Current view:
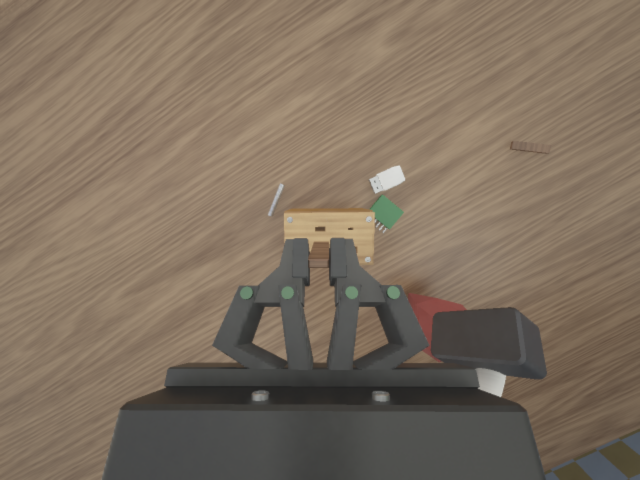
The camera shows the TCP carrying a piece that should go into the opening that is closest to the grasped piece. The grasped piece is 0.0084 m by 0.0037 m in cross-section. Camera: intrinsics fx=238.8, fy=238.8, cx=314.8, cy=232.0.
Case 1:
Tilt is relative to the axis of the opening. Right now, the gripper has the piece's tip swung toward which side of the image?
Right
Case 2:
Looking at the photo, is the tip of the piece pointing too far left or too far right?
It's pointing too far right.
